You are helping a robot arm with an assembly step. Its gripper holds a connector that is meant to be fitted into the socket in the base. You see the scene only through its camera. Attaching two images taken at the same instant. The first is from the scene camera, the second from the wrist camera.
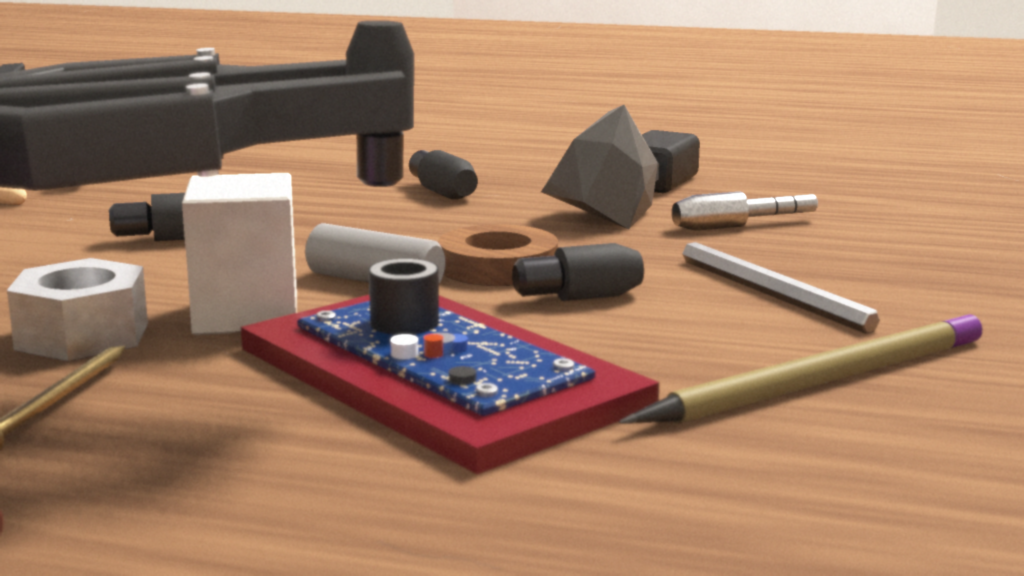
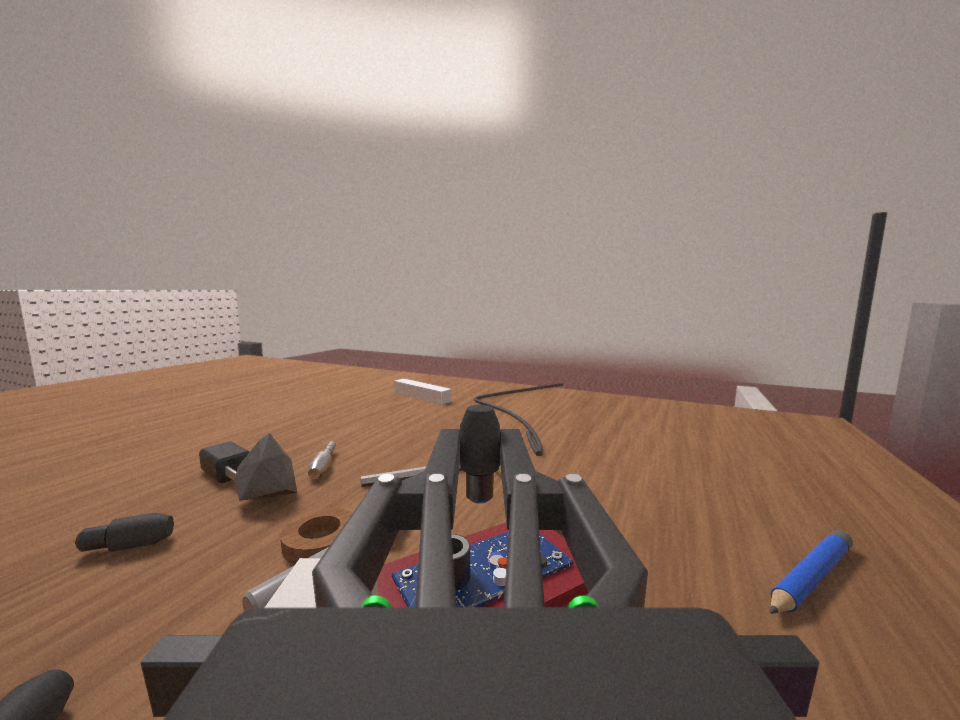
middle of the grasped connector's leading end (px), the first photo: (380, 183)
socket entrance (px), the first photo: (403, 268)
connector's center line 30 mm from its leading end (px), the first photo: (380, 58)
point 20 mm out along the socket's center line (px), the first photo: (401, 193)
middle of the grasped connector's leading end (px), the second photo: (479, 498)
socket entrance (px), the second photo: (449, 546)
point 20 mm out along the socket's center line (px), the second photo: (449, 504)
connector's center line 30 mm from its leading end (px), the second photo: (480, 428)
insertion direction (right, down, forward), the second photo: [0.00, 0.99, 0.17]
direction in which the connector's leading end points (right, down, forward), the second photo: [0.00, 0.99, 0.14]
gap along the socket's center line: 26.2 mm
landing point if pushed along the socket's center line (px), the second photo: (479, 556)
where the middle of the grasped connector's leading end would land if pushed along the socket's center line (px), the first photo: (382, 285)

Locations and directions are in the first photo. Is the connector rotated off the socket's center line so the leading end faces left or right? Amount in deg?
left, 2°

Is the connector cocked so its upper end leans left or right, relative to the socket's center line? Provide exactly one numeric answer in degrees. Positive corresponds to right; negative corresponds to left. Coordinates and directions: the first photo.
2

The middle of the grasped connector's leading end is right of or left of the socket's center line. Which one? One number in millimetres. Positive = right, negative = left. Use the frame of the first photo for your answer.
-5.4

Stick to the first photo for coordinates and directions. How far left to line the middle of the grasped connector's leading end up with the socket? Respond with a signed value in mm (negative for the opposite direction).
-5.4

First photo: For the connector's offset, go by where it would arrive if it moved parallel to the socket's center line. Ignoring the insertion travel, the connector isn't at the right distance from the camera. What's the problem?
It's too close to the camera.
